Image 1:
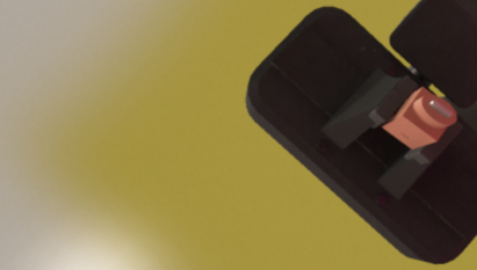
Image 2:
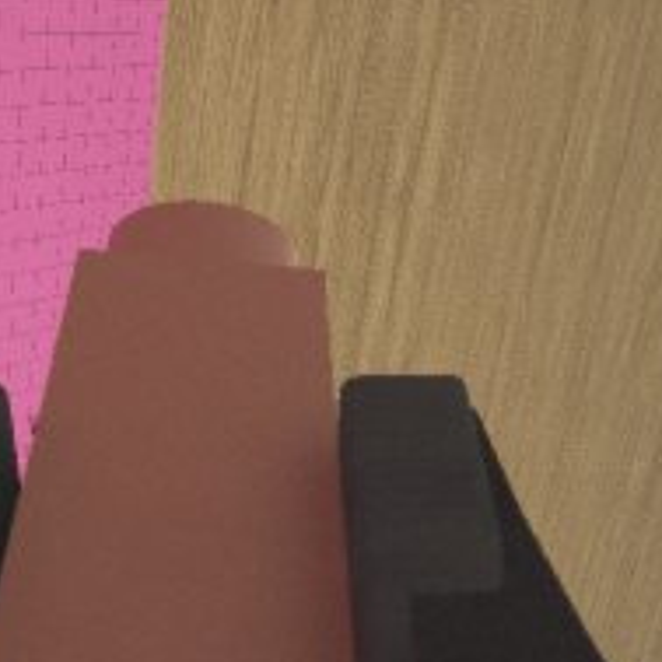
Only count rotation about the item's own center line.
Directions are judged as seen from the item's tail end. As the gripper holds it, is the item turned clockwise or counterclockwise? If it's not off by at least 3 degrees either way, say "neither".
Clockwise

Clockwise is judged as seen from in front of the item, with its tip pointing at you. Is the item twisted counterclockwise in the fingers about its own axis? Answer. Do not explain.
Yes

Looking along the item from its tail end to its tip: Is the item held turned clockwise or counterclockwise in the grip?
Clockwise
